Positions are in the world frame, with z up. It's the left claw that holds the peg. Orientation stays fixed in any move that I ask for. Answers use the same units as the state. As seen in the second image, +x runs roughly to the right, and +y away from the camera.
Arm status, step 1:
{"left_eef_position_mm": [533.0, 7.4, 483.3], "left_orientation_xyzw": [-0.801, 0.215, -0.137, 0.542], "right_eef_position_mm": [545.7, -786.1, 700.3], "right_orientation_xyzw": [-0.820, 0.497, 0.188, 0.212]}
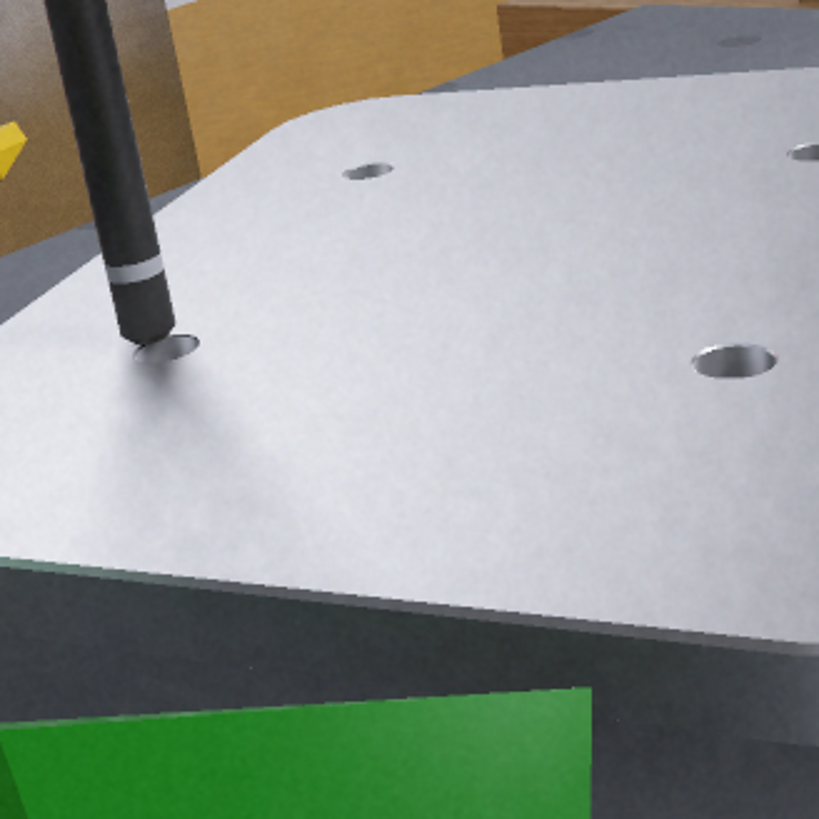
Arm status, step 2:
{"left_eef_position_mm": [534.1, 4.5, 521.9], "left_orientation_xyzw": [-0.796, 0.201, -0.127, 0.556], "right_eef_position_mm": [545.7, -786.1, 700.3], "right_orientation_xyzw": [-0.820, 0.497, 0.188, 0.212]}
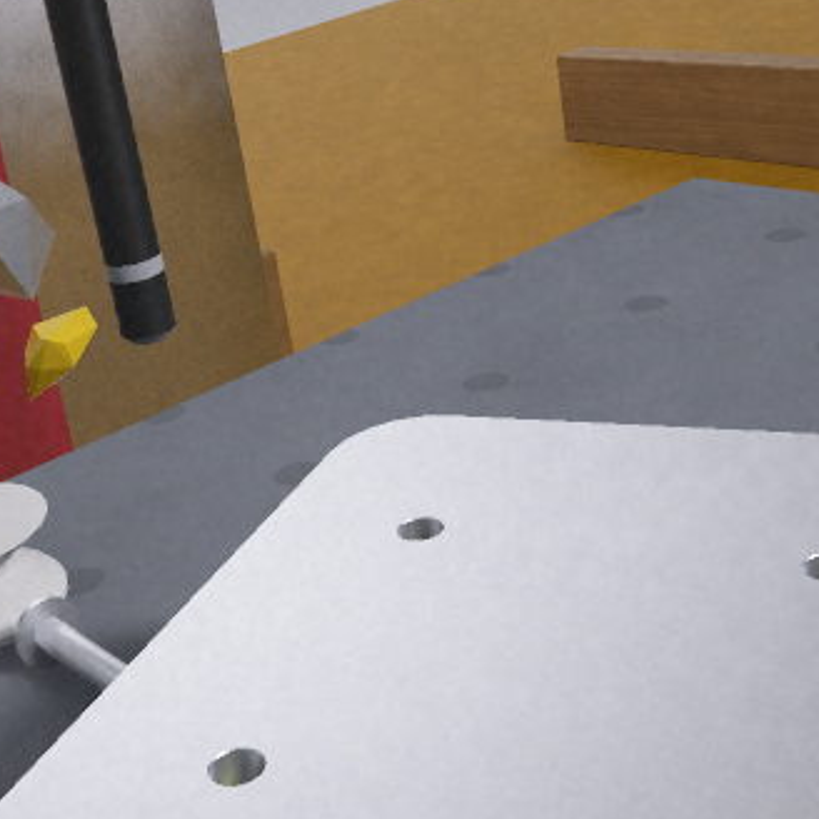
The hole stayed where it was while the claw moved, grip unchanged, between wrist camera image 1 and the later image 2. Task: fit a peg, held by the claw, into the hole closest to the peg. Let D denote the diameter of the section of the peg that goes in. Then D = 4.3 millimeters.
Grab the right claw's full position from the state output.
[545.7, -786.1, 700.3]
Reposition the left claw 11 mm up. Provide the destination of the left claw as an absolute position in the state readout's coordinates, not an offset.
[534.1, 4.5, 532.9]
